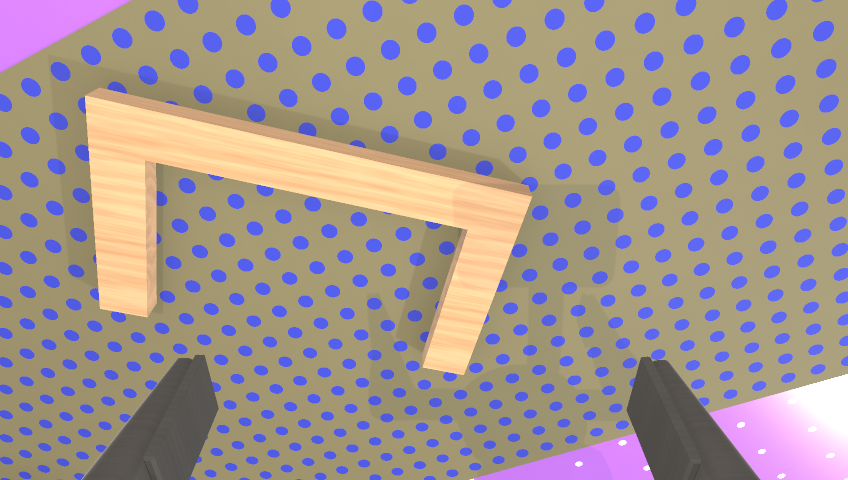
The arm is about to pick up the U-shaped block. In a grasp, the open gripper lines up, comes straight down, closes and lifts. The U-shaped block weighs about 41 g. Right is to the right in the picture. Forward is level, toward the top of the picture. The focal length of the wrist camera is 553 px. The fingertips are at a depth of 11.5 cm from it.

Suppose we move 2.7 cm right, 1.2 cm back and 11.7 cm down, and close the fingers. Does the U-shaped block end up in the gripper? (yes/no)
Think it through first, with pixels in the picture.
Open fingertips: [381, 189] and [599, 190]
Their height above the table: 0.6 cm
Way in: a finger hits the U-shaped block at [380, 210].
Answer: no

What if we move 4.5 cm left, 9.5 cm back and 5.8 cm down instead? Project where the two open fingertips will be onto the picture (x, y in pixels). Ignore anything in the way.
[194, 448] and [419, 449]

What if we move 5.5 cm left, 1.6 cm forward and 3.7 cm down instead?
[29, 227] and [376, 228]

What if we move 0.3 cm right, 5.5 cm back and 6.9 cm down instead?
[312, 352] and [550, 353]

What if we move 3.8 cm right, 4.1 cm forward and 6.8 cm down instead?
[403, 90] and [720, 92]

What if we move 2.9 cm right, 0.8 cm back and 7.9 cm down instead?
[379, 228] and [638, 229]

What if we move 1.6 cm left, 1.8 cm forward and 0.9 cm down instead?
[131, 284] and [557, 286]

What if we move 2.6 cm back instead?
[234, 462] and [611, 464]
